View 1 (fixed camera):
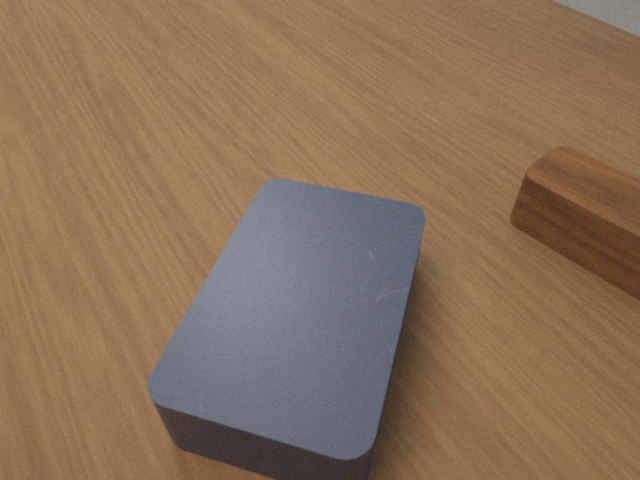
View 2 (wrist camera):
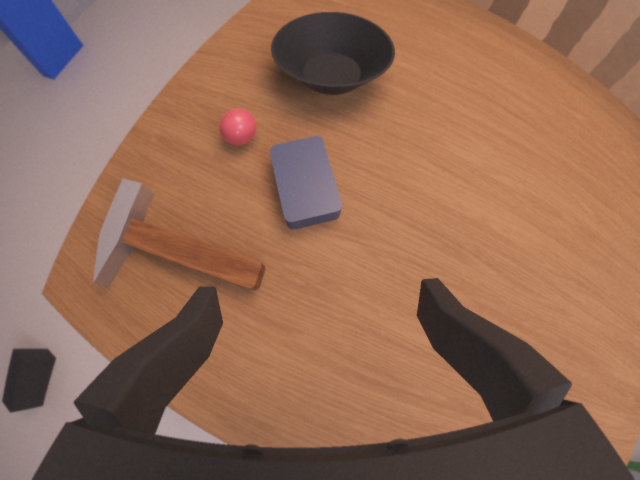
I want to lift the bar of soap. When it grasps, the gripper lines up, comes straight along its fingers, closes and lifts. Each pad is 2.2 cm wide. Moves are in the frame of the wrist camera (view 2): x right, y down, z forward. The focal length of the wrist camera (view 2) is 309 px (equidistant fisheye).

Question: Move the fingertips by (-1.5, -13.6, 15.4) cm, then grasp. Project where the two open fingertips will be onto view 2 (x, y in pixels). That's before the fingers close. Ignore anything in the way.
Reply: (256, 138) and (353, 134)

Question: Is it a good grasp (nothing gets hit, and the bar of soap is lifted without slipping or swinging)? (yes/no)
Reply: no

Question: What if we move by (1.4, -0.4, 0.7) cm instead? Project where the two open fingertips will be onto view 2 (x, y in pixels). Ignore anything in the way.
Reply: (250, 297) and (439, 288)

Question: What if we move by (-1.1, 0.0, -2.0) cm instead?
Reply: (182, 313) and (407, 308)

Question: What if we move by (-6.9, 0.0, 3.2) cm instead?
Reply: (138, 290) and (285, 290)

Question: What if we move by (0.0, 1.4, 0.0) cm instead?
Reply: (221, 333) and (417, 326)
